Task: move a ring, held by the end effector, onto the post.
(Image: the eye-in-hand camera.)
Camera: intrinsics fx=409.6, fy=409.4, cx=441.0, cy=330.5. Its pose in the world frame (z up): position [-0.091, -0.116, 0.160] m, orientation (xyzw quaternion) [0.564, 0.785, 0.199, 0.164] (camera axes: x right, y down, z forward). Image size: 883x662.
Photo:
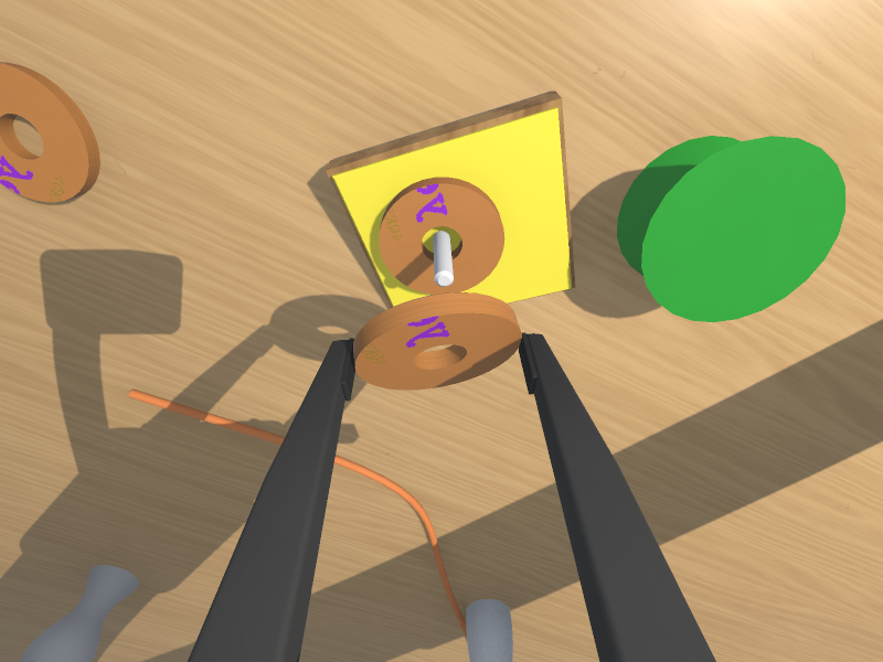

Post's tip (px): (444, 281)
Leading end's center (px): (436, 338)
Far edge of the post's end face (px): (444, 286)
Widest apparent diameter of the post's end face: 12 px
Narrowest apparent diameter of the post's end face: 10 px
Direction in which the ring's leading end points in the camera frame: [-0.19, -0.87, 0.46]
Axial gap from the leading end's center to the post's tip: 25.4 mm
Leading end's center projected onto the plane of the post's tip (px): (434, 284)
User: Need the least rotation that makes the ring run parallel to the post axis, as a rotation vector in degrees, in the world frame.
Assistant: [15, -15, -1]
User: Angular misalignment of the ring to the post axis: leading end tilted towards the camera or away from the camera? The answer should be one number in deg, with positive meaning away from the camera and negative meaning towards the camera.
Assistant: -20
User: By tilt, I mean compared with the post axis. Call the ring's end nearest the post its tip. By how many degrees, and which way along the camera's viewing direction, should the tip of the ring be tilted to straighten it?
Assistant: 20° away from the camera
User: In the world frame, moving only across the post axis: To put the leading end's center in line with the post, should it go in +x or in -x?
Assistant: -x
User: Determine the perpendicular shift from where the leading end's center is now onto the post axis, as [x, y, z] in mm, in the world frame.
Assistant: [-2.1, 2.5, 0.1]
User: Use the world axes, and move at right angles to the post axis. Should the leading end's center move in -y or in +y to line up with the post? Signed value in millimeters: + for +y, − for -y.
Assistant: 2.5
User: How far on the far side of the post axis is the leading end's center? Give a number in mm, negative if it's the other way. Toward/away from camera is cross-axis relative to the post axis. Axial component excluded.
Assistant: 1.1
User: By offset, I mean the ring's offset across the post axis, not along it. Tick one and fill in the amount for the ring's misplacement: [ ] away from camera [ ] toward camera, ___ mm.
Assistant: Away from camera, 1.1 mm
